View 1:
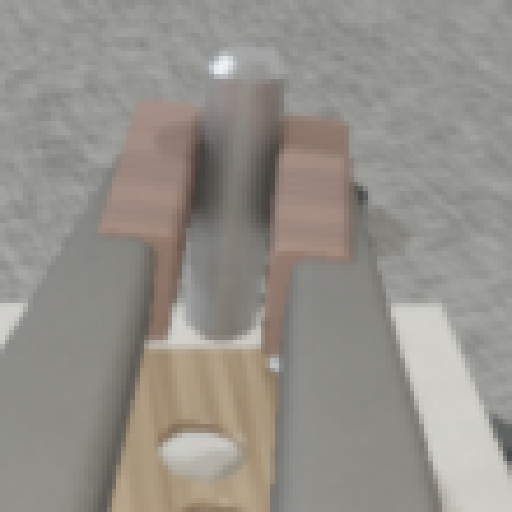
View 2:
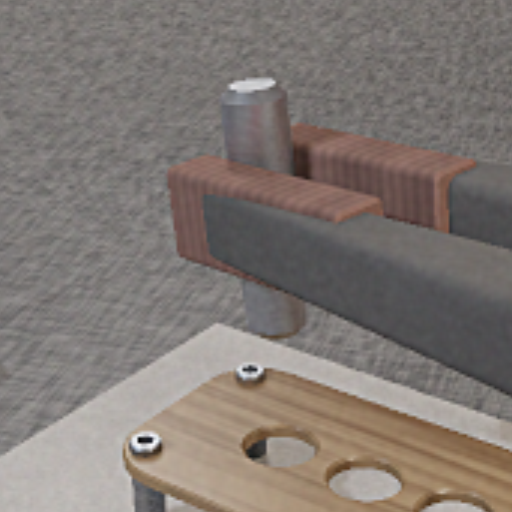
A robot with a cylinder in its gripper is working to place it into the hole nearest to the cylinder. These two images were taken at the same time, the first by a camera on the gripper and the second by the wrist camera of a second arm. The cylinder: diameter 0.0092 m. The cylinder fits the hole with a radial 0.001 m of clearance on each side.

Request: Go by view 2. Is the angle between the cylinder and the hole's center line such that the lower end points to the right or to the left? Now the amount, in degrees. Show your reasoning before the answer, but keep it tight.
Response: Lower end at (278, 330)
30 mm back along its center line: (256, 127)
If it were straight, that would be at (277, 131)
The difference has a component of 20.8 px to the left
At about 7.46 px/mm, that's 20.8 / 7.46 = 2.8 mm
Its top leans asin(2.8 / 30) = 5° that way, so its lower end points to the right
Final answer: Right, 5 deg
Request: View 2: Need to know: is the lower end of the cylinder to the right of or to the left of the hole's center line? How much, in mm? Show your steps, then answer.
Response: Lower end at (278, 330), hole at (280, 445)
Gap along the axis ≈ 19.6 mm
Pushed straight in, it lands at (279, 444)
Its miss has a component of 1.2 px to the left
Scale that way ≈ 6.53 px/mm
Offset = 1.2 / 6.53 = 0.2 mm
Final answer: Left, 0.2 mm
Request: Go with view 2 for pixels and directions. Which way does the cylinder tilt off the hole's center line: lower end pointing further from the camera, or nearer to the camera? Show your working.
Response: Lower end at (278, 330)
30 mm back along its center line: (256, 127)
If it were straight, that would be at (277, 131)
The difference has a component of 5.2 px further from the camera
At about 2.57 px/mm, that's 5.2 / 2.57 = 2.0 mm
Its top leans asin(2.0 / 30) = 4° that way, so its lower end points nearer to the camera
Final answer: Nearer
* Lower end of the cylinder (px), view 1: (219, 328)
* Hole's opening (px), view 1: (203, 449)
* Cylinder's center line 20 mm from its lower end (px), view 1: (235, 180)
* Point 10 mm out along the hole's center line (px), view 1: (211, 390)
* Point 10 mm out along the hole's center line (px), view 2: (280, 388)
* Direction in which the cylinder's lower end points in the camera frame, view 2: [0.09, 0.87, 0.48]
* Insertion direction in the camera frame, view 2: [-0.01, 0.84, 0.54]
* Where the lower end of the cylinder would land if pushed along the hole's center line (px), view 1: (203, 447)
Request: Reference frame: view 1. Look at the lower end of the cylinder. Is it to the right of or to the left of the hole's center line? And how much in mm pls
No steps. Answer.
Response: 0.0 mm
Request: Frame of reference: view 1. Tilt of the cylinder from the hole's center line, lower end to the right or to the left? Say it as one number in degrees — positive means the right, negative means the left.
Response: 1
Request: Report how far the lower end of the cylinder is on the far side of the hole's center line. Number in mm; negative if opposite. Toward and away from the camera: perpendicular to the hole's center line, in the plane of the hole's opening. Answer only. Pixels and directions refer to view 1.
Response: 0.3
